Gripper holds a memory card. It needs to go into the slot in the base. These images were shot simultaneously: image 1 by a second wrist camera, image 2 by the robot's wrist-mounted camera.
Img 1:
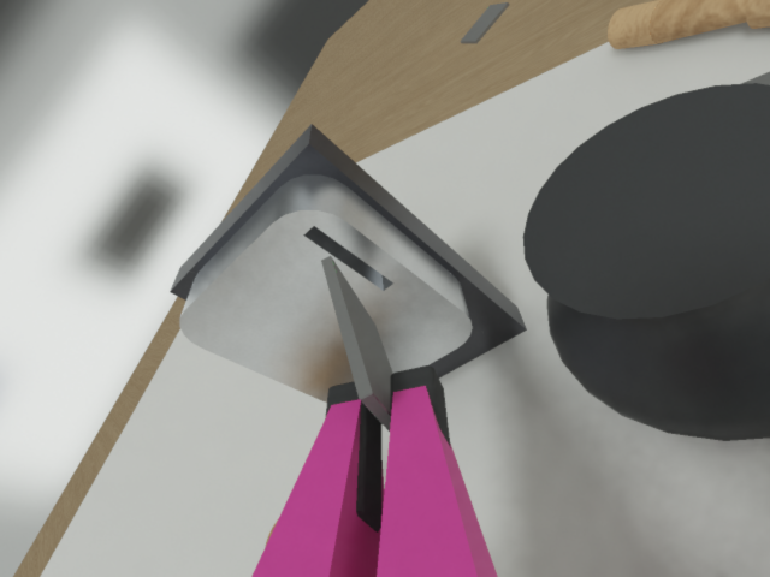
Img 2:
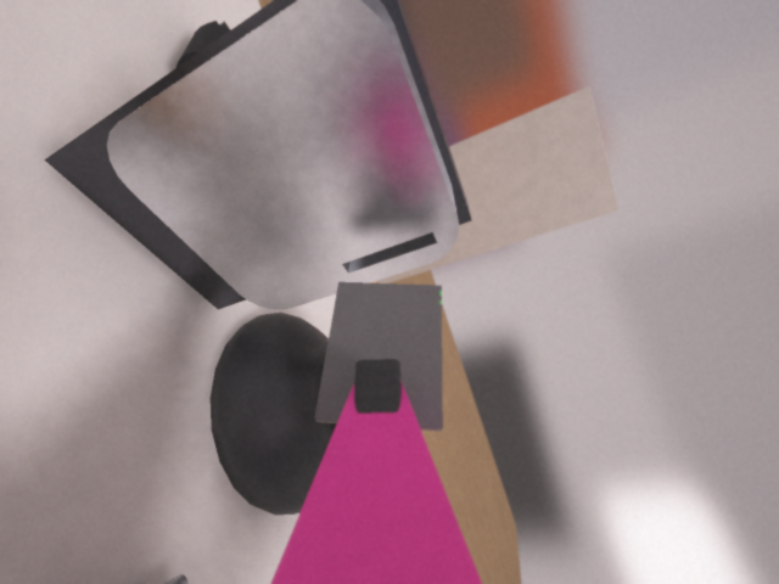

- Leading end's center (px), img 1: (350,294)
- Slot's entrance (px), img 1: (351,260)
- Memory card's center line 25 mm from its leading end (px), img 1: (382,392)
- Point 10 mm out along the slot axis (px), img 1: (352,290)
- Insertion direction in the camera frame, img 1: [-0.07, -0.70, 0.71]
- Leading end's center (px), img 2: (389,285)
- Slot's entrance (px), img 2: (388,253)
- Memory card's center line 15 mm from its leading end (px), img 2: (384,343)
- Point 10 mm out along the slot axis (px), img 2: (386,280)
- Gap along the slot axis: 11.8 mm
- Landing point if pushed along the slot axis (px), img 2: (390,253)
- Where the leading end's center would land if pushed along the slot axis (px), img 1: (350,259)

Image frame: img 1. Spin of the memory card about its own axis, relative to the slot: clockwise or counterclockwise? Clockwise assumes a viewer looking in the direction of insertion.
Clockwise

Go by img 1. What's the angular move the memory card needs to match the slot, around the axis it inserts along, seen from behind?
23 degrees counterclockwise

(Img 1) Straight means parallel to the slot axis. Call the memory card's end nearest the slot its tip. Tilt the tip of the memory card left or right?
Right

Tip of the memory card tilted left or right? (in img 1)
Left

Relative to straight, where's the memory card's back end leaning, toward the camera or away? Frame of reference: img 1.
It's leaning toward the camera.

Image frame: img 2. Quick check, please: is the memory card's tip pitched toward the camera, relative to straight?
Yes

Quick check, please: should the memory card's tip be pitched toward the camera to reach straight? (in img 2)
No
